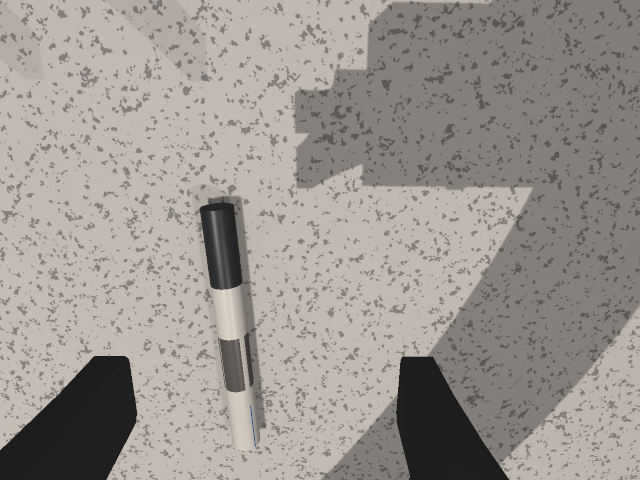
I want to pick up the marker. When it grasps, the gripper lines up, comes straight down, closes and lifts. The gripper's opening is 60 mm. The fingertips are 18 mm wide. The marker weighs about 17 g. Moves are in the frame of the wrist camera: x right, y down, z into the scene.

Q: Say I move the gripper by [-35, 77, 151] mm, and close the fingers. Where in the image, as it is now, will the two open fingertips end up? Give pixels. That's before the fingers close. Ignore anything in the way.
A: [185, 430] and [289, 429]

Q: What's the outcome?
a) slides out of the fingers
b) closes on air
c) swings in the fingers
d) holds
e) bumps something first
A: d
